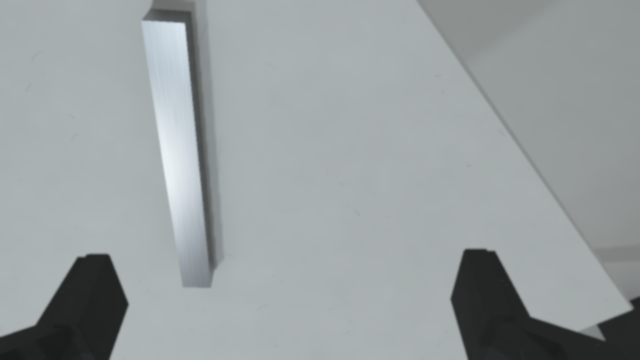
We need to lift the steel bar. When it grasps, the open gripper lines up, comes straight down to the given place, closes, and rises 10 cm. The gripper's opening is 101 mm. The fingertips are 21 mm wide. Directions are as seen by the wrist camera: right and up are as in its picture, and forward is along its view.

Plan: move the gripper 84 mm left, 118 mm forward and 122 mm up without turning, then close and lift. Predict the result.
It swings in the fingers, since they grip too far from its center of mass.

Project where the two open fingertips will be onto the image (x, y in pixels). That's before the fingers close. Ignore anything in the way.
(57, 11) and (243, 10)

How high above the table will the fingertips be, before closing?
9 mm
